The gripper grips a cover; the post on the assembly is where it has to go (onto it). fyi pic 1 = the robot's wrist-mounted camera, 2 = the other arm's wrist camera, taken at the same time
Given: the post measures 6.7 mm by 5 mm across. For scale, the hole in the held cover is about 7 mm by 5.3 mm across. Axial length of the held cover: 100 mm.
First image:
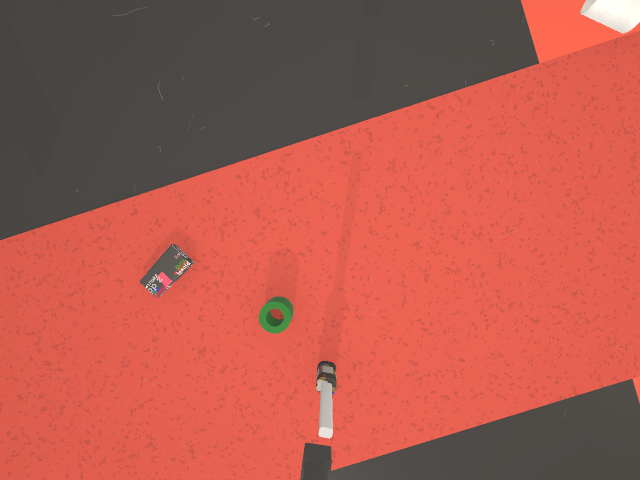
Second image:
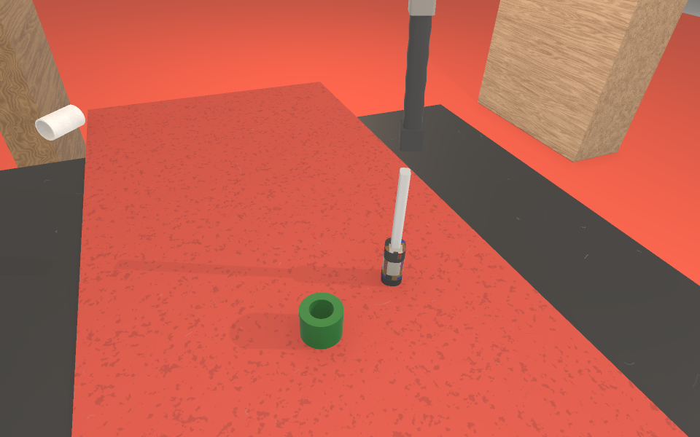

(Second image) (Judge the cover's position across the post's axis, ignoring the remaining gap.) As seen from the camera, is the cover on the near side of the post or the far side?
near
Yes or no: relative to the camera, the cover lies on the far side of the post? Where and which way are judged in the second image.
No
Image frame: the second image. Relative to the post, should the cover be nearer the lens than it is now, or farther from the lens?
Farther
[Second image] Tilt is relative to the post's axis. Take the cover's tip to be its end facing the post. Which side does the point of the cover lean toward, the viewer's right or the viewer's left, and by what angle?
The viewer's right, 3°
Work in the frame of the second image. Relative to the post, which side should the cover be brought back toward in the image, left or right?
Left
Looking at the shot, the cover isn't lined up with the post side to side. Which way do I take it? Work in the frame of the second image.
Left
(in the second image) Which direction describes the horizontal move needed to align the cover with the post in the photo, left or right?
Left
